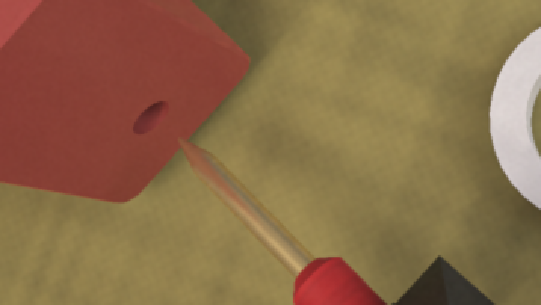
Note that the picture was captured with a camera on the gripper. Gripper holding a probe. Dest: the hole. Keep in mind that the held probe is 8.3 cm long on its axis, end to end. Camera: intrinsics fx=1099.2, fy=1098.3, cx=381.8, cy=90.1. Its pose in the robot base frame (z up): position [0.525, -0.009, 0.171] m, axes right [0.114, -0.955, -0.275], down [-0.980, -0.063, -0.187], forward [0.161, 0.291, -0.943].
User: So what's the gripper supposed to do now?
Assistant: It's lined up and straight, so push it straight in.

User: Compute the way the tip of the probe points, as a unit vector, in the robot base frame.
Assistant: [0.60, 0.80, 0.00]

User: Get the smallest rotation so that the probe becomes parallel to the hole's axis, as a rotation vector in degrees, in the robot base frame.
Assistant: [0, 0, 0]
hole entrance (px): x=151, y=117
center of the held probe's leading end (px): x=179, y=138
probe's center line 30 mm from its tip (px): x=312, y=275
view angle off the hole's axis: 63.3°

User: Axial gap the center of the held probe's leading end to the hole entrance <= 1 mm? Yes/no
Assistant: no
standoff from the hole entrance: 5.7 mm
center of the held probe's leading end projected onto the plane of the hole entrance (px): x=155, y=114
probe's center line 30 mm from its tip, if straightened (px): x=312, y=276
